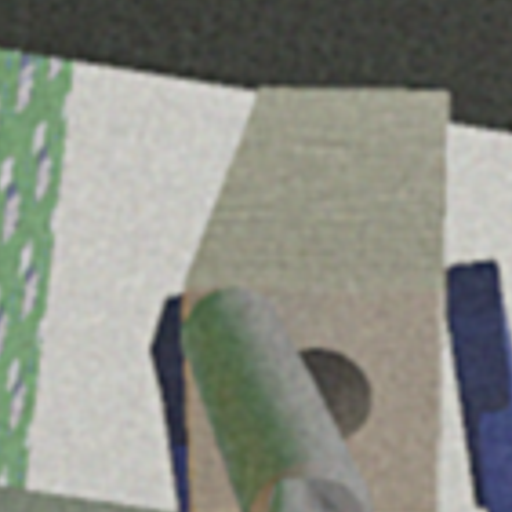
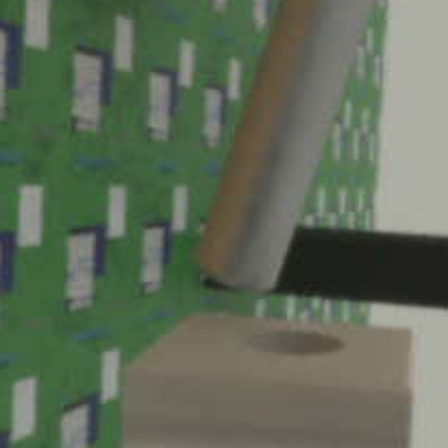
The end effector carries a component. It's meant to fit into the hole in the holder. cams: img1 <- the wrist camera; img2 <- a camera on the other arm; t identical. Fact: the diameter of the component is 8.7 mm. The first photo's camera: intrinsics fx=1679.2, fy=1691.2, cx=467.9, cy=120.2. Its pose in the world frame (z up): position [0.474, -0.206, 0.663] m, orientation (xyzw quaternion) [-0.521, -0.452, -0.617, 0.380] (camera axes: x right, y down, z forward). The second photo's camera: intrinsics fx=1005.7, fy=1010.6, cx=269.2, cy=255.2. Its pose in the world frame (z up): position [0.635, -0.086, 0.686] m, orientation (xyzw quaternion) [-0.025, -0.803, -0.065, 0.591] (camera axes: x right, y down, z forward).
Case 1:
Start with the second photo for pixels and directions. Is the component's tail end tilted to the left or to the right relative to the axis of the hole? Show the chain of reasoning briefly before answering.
Leading end at [230, 280]
20 mm back along its center line: [295, 91]
If it were straight, that would be at [238, 79]
The difference has a component of 57.7 px to the right
At about 10.12 px/mm, that's 57.7 / 10.12 = 5.7 mm
Its tail end leans asin(5.7 / 20) = 17° that way, so its leading end points to the left
Final answer: right
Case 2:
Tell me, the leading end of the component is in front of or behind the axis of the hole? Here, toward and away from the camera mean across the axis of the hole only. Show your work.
The second photo: leading end at [230, 280], hole at [290, 341]
The first photo: leading end at [229, 330], hole at [318, 397]
Let g be the gap along the axis, d the offset away from the second photo's camera, and s the offset to the right in the second photo
s ≈ -6.1 mm
In the second photo it looks 5.8 mm out along the axis: 0.98 g + 0.22 d + 0.01 s = 5.8
In the first photo it looks -4.5 mm out along the axis: 0.46 g - 0.84 d - 0.28 s = -4.5
Solving: g = 3.8 mm, d = 9.5 mm
Final answer: behind
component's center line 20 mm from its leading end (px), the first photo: [270, 423]
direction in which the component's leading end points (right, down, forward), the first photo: [-0.29, -0.24, 0.93]
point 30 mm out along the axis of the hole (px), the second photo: [306, 8]
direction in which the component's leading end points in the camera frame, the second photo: [-0.33, 0.94, 0.12]
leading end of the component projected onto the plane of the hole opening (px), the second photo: [229, 318]
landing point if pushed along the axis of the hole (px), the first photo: [235, 312]
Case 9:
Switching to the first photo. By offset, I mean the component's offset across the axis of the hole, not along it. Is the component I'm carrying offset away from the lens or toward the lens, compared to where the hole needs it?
It's offset toward the lens.
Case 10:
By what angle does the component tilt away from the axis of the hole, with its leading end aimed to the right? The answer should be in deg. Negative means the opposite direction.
-15
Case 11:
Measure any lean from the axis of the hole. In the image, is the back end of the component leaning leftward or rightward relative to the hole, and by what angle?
Rightward, 15°
